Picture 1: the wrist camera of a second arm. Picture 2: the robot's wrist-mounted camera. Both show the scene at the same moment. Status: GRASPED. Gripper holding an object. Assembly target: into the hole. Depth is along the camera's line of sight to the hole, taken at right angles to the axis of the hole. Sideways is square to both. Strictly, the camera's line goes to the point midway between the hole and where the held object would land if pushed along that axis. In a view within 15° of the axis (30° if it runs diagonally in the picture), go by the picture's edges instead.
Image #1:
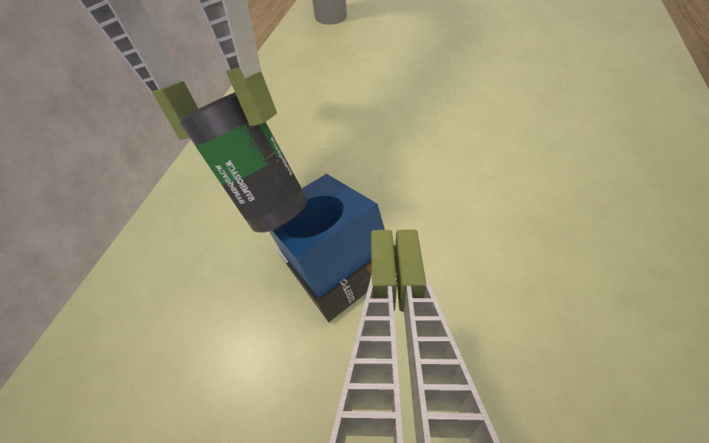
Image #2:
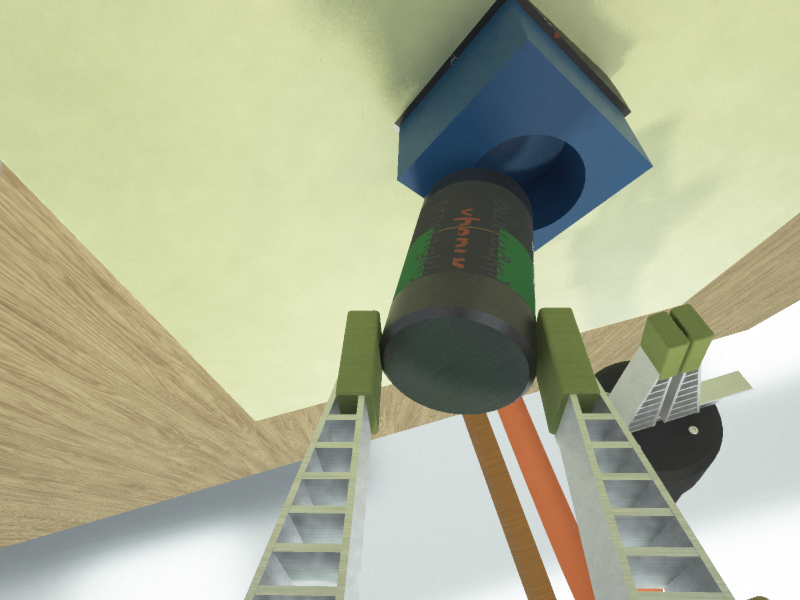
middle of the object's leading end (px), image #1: (281, 215)
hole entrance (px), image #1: (312, 215)
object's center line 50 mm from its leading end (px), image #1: (243, 153)
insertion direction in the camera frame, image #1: [0.26, 0.74, 0.62]
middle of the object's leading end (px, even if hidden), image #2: (475, 216)
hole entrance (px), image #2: (524, 188)
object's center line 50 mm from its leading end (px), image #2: (464, 295)
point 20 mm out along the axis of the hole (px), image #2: (532, 219)
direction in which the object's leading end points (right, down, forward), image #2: [0.19, -0.65, 0.73]
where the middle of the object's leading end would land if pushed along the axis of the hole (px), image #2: (474, 204)
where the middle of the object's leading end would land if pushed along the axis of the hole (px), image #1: (285, 223)
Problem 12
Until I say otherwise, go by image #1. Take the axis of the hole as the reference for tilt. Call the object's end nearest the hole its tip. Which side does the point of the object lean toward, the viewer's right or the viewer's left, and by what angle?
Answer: The viewer's right, 3°
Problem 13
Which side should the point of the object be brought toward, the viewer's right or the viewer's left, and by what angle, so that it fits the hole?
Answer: The viewer's left, 3°
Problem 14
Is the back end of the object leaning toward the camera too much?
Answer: No
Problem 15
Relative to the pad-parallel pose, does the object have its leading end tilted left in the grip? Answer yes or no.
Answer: no
